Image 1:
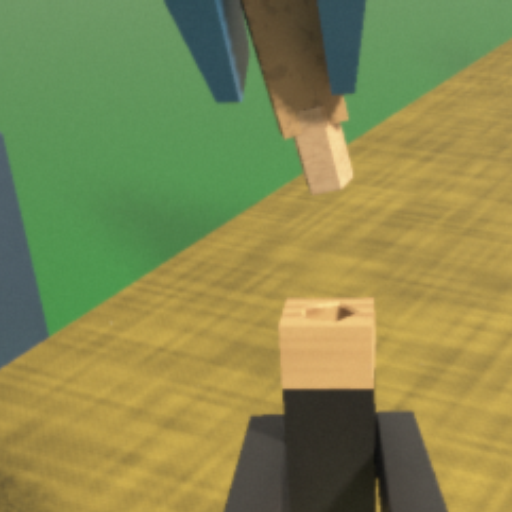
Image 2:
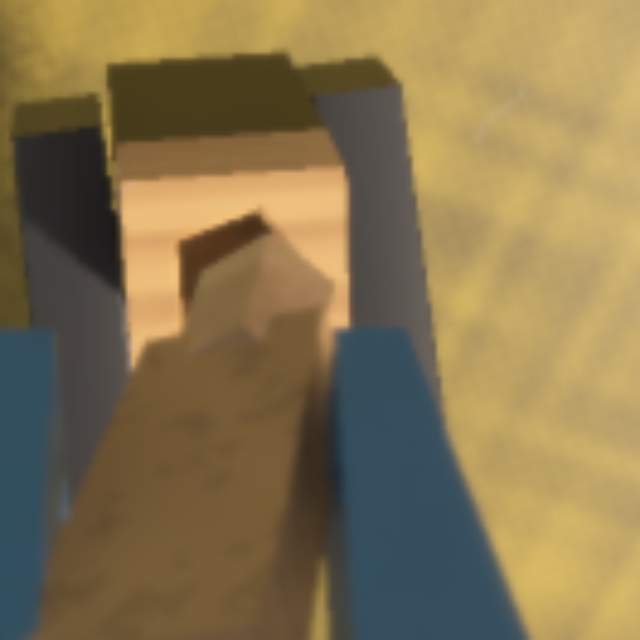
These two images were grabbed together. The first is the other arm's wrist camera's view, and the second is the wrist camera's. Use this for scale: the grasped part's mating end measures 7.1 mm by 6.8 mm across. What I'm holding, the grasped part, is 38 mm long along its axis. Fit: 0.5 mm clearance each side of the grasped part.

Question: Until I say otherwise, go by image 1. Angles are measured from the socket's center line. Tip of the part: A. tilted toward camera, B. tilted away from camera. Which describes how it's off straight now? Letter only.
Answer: B

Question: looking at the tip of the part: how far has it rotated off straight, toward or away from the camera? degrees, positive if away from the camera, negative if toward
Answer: +6°

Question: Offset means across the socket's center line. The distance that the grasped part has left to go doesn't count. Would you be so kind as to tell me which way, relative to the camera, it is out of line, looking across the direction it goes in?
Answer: Away from the camera

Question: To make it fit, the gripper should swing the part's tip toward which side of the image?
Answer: Left

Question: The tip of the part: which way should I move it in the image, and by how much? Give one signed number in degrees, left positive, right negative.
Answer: 13°

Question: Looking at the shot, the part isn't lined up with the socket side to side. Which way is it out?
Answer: Right

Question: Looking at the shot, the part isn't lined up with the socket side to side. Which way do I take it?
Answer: Left

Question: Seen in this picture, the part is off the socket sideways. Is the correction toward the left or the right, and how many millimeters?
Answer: Toward the left, 0.8 mm
